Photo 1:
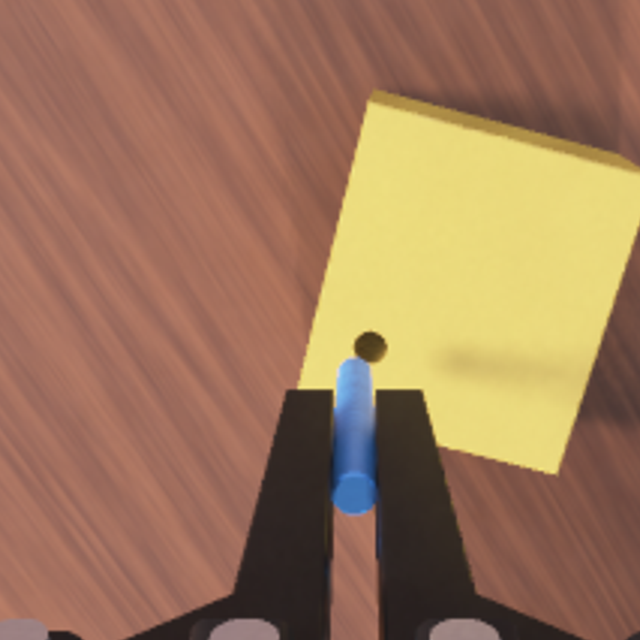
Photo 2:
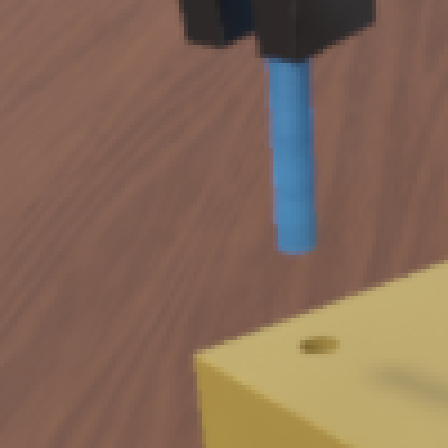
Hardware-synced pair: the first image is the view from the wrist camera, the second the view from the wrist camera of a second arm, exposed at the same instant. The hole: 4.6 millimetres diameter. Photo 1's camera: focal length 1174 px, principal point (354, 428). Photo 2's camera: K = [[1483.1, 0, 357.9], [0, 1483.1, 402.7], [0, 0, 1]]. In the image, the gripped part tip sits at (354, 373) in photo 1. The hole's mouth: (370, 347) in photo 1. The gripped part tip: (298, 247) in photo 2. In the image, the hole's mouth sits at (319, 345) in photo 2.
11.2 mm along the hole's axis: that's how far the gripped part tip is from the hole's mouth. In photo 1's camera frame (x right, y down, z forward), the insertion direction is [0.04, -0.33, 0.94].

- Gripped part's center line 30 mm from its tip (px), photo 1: (354, 457)
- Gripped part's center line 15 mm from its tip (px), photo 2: (291, 109)
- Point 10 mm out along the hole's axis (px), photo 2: (313, 259)
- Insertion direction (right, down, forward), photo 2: [0.06, 0.88, 0.46]
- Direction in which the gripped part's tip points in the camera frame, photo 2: [0.03, 0.87, 0.48]
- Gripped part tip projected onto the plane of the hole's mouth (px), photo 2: (306, 342)
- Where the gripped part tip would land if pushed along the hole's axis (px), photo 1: (357, 349)
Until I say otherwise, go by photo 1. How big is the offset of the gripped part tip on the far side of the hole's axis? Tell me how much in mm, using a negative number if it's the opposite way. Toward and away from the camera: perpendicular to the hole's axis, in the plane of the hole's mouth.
+0.5
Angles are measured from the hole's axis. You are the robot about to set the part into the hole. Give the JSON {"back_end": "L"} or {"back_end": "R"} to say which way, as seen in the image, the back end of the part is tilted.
{"back_end": "R"}
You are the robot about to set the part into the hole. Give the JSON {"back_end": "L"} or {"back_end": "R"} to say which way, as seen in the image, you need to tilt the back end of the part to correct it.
{"back_end": "L"}
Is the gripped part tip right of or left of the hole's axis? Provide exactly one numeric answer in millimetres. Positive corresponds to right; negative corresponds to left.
-1.7
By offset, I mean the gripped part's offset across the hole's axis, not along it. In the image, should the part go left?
No
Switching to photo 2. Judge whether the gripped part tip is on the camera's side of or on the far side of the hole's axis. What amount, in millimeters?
Far side, 0.9 mm
